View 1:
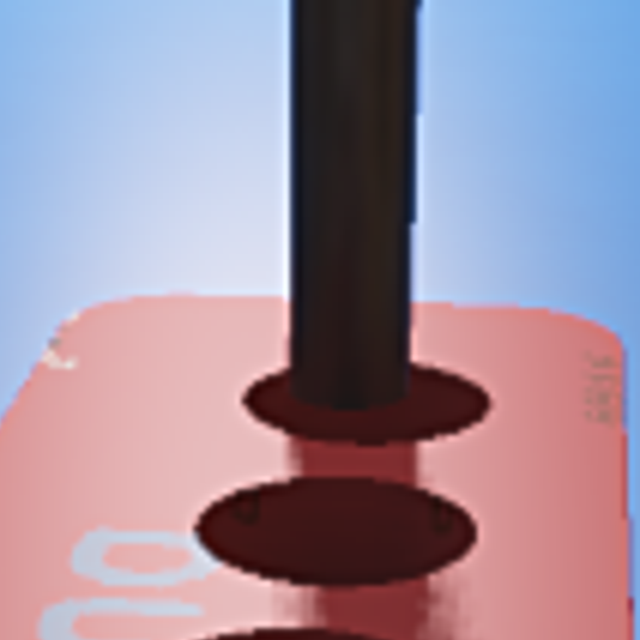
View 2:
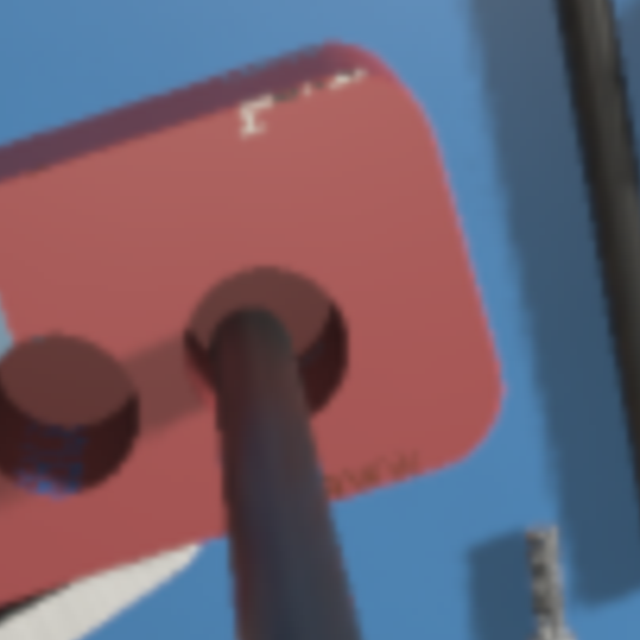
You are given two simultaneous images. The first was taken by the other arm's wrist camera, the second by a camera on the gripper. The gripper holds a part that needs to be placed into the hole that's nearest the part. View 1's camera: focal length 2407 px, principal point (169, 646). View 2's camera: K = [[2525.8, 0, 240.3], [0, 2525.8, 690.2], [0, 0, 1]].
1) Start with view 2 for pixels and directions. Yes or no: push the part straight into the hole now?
Yes. It's lined up and straight, so guide it straight in.
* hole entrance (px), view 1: (366, 400)
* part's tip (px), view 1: (349, 389)
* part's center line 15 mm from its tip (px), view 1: (352, 165)
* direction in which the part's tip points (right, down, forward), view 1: [0.02, 0.90, 0.43]
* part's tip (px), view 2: (250, 346)
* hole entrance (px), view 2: (266, 350)
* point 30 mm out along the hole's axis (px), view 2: (278, 420)
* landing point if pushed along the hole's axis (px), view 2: (250, 344)
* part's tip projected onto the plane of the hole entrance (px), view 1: (348, 406)
